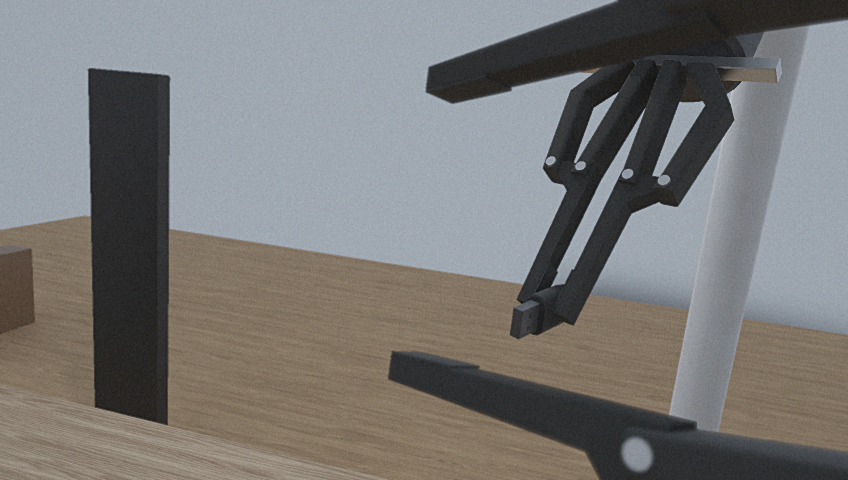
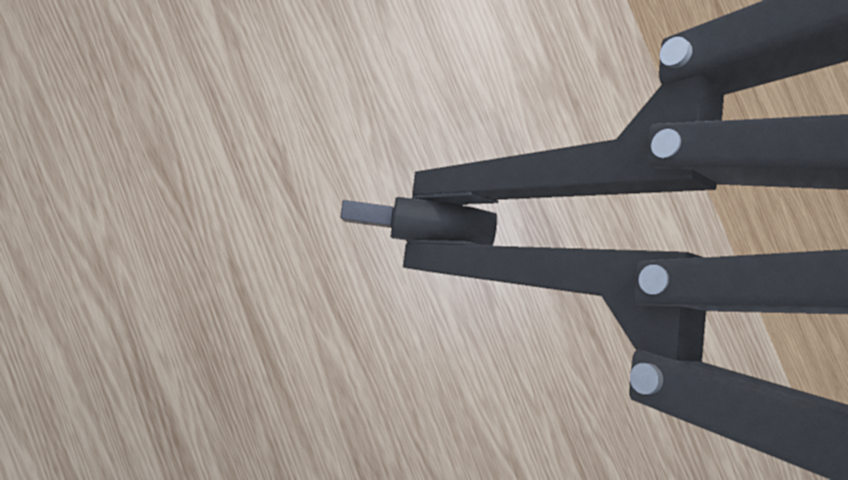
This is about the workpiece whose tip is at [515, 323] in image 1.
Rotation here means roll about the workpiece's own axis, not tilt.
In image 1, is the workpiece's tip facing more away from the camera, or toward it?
toward

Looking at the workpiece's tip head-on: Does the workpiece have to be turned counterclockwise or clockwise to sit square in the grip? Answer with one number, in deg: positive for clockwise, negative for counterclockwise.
-3
